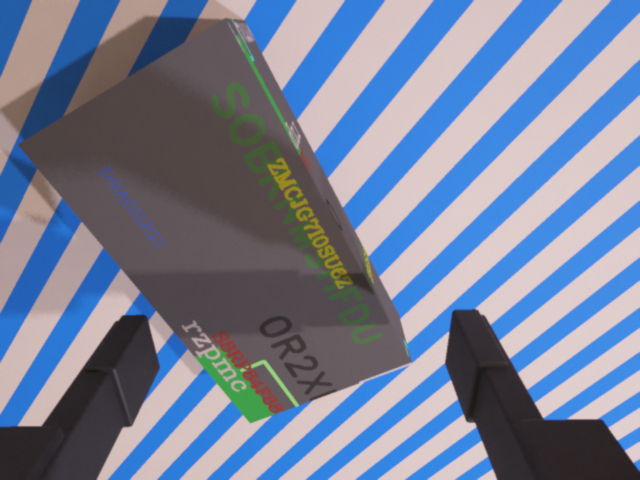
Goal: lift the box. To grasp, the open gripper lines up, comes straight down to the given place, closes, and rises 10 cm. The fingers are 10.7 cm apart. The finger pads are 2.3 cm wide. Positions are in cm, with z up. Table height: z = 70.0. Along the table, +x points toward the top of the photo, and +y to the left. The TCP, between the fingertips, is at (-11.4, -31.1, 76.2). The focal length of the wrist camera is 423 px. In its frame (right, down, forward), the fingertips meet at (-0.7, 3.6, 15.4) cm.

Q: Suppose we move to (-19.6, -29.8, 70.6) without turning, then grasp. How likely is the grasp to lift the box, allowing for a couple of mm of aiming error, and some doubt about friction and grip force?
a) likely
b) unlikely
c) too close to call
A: b
